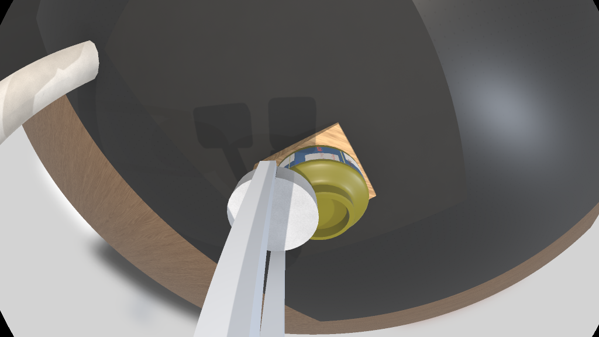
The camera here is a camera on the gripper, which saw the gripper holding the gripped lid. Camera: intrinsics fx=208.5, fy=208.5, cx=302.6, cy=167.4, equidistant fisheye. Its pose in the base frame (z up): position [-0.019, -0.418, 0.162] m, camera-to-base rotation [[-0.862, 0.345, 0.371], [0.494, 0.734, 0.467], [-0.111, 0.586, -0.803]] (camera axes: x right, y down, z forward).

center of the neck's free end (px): [321, 219]
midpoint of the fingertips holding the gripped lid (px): [274, 206]
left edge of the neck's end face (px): [288, 219]
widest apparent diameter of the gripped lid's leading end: 84 px
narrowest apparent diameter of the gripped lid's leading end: 69 px
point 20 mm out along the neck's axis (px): [323, 239]
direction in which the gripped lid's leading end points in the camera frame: [-0.01, -0.39, 0.92]
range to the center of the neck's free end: 16.8 cm
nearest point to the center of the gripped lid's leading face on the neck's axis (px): [322, 223]
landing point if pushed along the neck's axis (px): [275, 200]

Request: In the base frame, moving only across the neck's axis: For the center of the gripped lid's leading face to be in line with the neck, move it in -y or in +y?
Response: +y

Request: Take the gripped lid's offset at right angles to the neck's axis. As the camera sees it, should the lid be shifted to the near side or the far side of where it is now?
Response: the far side

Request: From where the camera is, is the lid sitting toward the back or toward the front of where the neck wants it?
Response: front

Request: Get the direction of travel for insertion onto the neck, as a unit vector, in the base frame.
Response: [0.14, 0.01, -0.99]

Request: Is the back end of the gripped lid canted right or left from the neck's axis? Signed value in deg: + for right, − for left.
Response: 0

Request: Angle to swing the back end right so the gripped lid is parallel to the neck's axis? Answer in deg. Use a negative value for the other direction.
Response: 0

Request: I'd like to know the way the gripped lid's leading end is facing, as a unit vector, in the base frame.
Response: [0.22, 0.13, -0.97]

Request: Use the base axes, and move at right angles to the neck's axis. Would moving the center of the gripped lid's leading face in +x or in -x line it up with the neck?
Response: -x

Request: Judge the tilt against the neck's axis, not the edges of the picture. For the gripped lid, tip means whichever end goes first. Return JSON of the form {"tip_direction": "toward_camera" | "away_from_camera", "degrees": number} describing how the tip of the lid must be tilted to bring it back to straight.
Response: {"tip_direction": "toward_camera", "degrees": 9}
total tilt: 9°
